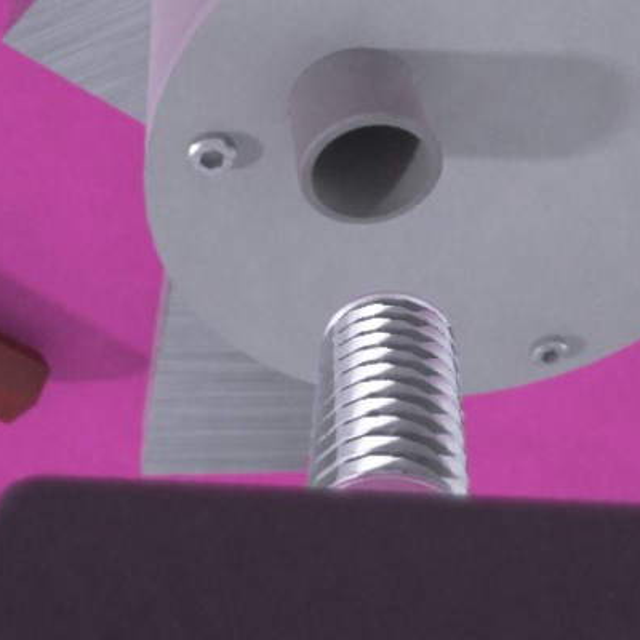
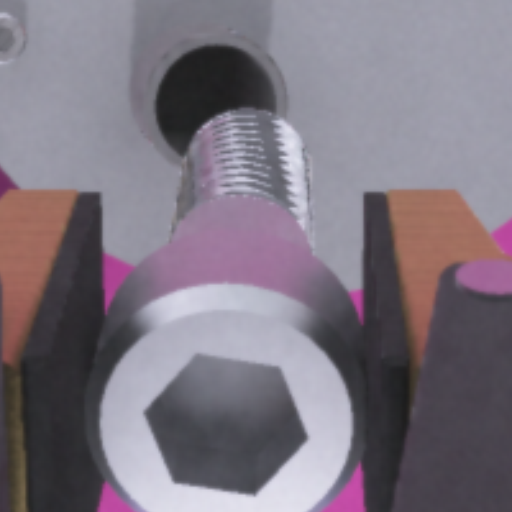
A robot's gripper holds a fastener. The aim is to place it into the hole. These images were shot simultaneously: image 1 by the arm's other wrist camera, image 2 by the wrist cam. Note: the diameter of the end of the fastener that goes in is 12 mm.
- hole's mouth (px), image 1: (371, 172)
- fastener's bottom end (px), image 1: (388, 344)
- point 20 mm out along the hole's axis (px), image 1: (405, 315)
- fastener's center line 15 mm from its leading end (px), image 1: (387, 474)
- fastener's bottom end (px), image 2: (247, 166)
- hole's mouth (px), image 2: (216, 105)
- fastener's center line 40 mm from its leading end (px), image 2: (229, 383)
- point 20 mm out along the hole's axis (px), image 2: (250, 134)
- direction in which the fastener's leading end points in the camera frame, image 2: [0.00, -0.23, 0.97]
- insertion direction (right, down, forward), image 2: [-0.21, -0.04, 0.98]
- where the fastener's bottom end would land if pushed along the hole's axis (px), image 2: (206, 127)
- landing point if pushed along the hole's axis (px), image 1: (350, 166)
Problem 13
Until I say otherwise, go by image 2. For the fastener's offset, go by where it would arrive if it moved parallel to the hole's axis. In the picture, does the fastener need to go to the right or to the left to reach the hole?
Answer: It needs to go to the right.
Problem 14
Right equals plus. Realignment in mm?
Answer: 1.1 mm
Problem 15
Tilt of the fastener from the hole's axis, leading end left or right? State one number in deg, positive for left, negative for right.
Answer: -12
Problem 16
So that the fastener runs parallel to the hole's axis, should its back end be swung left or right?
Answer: right
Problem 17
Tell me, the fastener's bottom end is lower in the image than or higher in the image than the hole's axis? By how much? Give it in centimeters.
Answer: lower, 0.24 cm
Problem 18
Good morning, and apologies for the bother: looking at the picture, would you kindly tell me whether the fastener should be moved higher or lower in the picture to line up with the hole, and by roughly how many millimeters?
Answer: Higher, by 2.4 mm
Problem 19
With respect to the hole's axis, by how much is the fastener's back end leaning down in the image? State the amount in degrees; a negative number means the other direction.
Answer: +11
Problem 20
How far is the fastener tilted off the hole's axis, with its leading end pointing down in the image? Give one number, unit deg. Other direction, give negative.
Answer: -11
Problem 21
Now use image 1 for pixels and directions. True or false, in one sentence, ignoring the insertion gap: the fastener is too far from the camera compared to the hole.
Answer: False, it is not too far from the camera.
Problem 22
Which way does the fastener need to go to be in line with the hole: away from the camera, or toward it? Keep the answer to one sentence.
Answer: It needs to go away from the camera.
